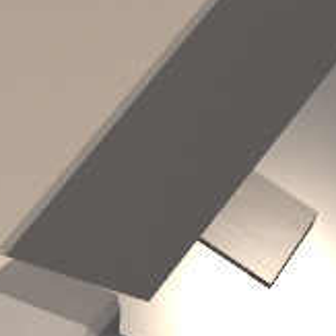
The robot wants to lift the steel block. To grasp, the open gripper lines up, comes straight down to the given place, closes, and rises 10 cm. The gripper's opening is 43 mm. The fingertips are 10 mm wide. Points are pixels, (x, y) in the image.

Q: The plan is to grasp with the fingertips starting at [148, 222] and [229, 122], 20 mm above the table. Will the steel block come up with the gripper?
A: No
